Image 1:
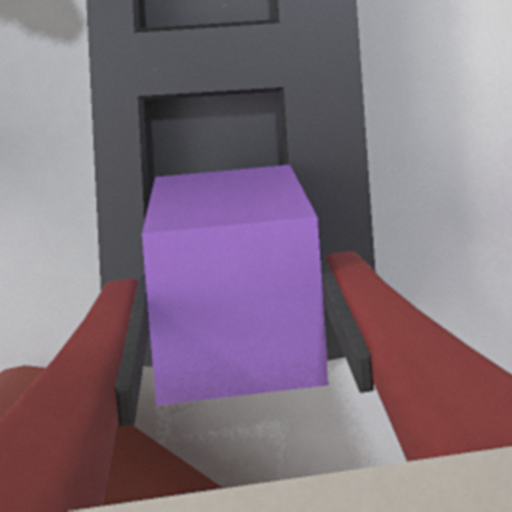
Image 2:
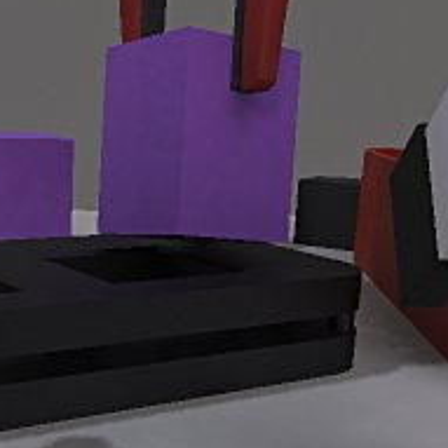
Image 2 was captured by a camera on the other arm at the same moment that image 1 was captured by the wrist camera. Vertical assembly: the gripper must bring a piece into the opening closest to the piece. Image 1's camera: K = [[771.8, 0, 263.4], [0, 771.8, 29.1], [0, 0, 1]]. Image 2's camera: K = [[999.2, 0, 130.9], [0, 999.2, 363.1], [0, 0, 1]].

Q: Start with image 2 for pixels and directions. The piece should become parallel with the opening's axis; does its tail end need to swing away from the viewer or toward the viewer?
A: Toward
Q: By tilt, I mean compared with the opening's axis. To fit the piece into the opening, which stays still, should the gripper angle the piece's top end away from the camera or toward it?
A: Angle the top end 10 degrees toward the camera.
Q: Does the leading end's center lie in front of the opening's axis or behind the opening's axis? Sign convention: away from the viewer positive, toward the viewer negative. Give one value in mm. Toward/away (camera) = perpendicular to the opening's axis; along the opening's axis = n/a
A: 10.1
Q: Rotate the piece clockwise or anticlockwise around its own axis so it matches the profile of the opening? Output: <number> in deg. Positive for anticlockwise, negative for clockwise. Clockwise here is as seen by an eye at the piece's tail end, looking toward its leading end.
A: -1
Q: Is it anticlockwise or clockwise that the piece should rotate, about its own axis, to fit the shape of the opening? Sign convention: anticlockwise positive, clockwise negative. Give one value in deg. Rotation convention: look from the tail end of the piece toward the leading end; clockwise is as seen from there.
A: -1
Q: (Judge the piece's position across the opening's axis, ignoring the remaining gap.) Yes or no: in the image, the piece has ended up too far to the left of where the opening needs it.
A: No
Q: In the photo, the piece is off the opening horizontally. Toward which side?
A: The right side
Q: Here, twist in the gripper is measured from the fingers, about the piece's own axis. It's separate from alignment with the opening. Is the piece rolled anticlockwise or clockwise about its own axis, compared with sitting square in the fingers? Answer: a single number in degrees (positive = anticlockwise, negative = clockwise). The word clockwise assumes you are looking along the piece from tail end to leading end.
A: -1
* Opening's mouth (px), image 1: (214,165)
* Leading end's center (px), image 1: (228,237)
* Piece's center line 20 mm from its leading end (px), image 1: (232,272)
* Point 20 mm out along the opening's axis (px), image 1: (200,179)
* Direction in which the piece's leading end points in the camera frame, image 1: [-0.08, -0.05, 1.00]
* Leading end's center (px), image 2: (190,238)
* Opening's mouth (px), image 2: (138,262)
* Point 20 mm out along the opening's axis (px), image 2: (142,154)
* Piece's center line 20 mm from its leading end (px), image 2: (197,135)
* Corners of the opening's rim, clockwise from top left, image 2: (34,254), (157,246), (245,270), (114,282)
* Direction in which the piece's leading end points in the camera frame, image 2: [-0.05, 0.99, 0.10]
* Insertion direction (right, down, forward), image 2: [-0.04, 0.96, 0.28]
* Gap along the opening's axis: 3.5 mm
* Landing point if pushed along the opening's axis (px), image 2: (189,255)
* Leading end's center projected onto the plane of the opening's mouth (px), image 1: (230,233)
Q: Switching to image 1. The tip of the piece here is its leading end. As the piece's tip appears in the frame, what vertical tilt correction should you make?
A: Tip tilted down
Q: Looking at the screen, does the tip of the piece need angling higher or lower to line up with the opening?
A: Lower
